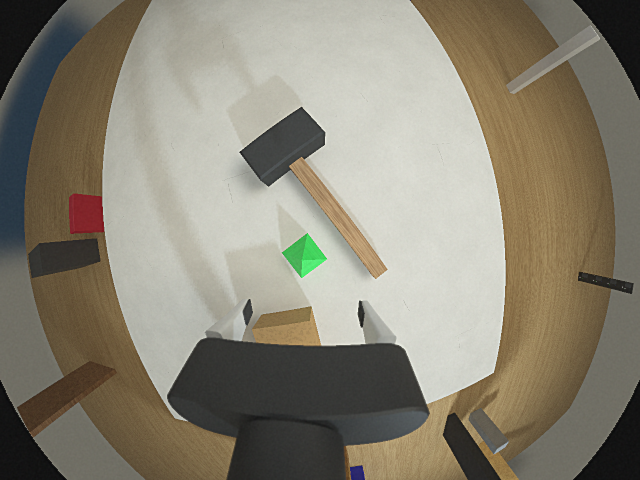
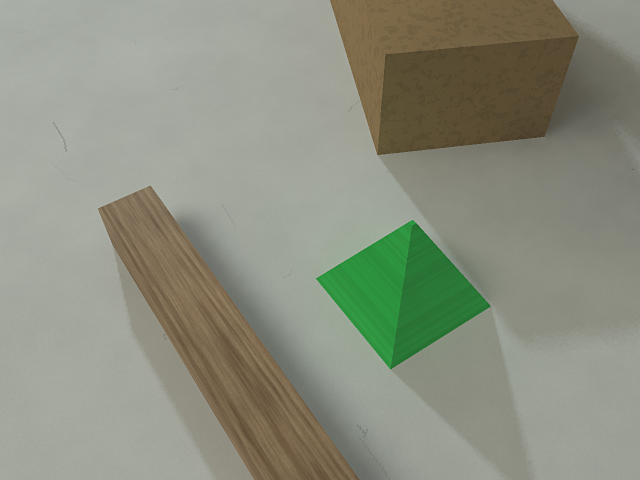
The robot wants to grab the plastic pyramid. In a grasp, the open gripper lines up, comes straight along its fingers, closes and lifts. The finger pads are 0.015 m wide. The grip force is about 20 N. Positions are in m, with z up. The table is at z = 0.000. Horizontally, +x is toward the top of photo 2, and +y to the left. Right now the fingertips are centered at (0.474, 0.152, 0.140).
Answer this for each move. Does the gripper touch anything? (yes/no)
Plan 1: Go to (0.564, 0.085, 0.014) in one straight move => yes
